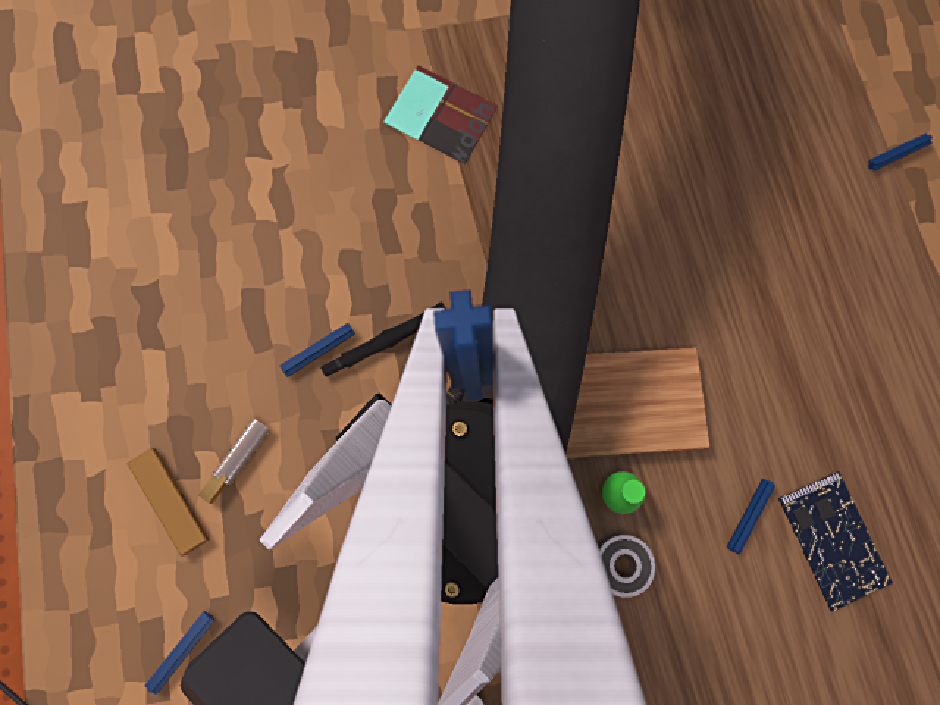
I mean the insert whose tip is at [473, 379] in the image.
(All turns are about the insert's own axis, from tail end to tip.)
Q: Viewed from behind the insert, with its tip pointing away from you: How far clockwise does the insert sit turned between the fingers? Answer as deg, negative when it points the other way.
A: -6
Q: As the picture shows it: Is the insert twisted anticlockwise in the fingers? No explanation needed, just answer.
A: Yes
